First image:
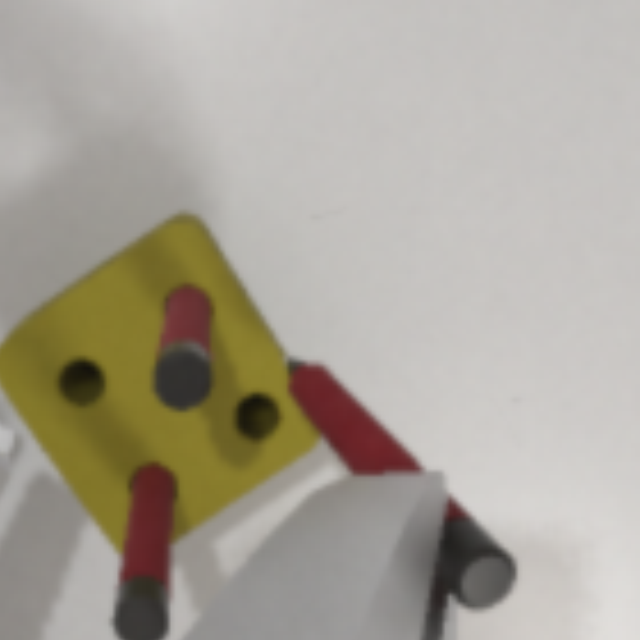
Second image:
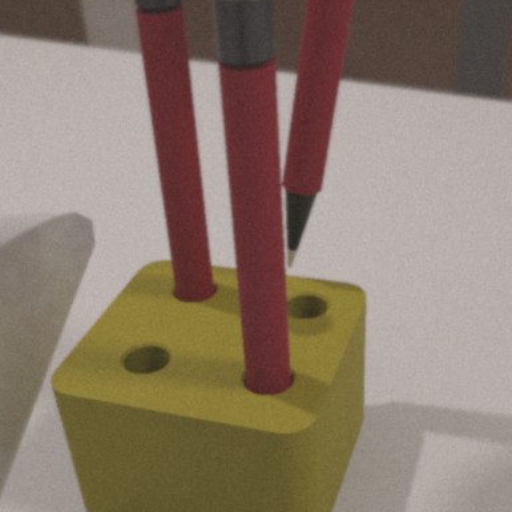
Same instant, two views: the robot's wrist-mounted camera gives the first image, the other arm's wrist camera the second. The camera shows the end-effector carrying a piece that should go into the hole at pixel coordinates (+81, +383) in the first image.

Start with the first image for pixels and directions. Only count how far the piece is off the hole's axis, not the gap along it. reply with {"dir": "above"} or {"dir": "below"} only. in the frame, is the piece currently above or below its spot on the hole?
{"dir": "above"}
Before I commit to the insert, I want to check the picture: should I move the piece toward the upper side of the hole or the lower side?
Move it toward the lower side in the picture.
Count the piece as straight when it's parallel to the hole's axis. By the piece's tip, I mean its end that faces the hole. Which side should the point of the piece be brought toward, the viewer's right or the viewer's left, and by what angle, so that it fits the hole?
The viewer's right, 8°
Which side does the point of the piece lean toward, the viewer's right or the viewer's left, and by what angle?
The viewer's left, 8°
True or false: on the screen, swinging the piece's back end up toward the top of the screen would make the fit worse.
False
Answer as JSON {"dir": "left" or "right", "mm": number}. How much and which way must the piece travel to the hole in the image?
{"dir": "left", "mm": 42}
